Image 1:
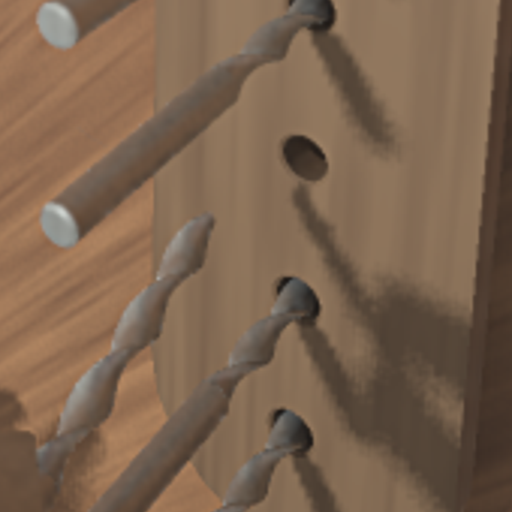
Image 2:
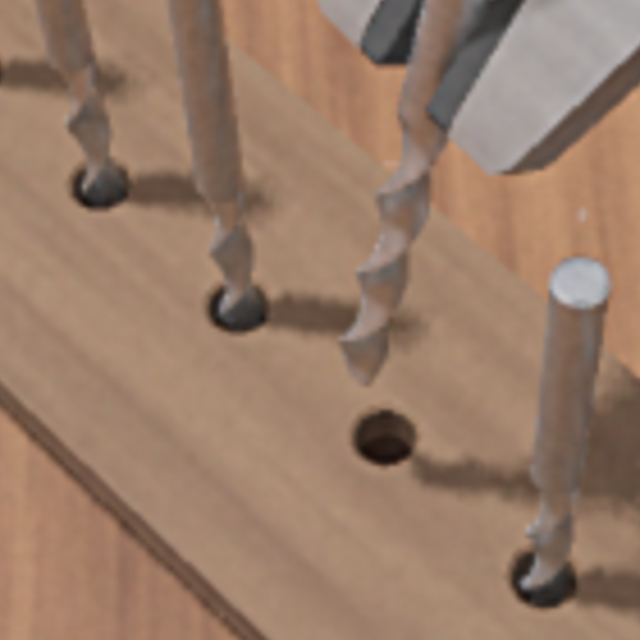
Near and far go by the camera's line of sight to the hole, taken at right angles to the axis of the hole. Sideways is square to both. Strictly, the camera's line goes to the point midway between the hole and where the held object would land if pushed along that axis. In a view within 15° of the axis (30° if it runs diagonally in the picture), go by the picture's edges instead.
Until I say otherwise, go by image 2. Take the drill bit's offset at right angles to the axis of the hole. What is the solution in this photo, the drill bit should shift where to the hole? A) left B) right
B

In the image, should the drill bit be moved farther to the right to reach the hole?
Yes

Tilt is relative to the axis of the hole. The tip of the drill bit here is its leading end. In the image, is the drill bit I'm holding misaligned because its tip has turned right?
No

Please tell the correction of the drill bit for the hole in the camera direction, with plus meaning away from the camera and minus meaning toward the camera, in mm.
+2.1 mm
